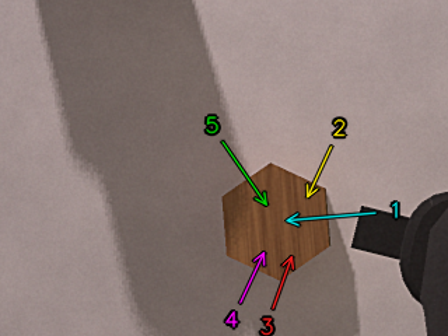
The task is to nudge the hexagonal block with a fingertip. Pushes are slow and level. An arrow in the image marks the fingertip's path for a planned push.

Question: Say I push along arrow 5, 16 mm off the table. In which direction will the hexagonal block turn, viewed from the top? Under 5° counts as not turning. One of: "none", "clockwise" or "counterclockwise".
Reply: none
